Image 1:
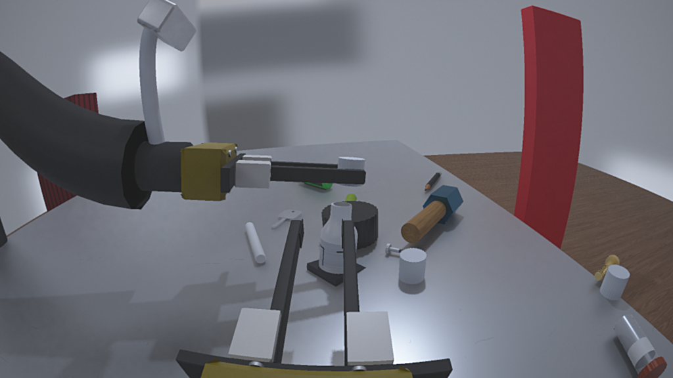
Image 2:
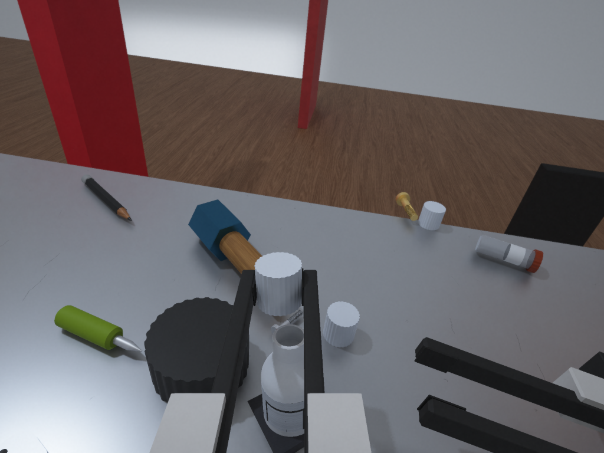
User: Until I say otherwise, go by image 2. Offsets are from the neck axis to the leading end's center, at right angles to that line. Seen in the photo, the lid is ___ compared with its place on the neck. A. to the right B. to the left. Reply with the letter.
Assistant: B
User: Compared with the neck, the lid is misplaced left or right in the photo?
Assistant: Left
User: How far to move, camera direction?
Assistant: 7 mm toward the camera.
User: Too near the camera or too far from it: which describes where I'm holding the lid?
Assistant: Too far from it.
